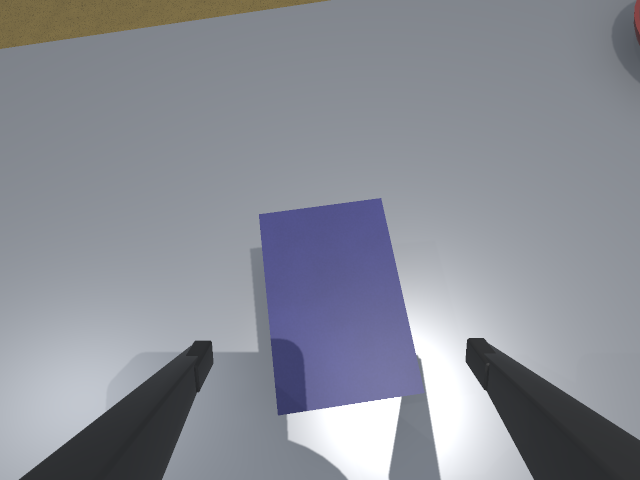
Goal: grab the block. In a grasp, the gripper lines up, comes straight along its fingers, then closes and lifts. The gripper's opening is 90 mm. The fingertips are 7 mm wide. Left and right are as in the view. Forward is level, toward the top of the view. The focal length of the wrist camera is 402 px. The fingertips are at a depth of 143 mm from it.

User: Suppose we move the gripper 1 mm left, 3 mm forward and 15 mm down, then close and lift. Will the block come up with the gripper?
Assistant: Yes.

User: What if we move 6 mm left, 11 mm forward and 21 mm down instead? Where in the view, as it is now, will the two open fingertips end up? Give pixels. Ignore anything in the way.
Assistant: (214, 330) and (430, 328)

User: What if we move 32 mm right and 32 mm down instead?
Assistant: (306, 360) and (515, 358)
